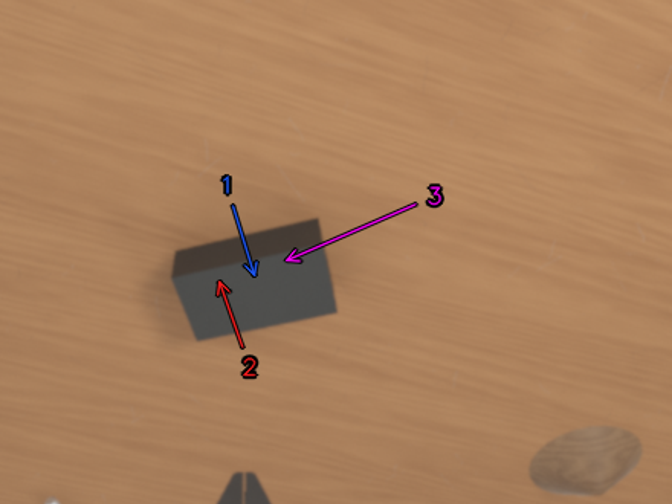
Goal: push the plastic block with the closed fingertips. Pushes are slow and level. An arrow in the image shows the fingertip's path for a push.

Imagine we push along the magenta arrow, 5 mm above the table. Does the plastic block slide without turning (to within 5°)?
Yes.
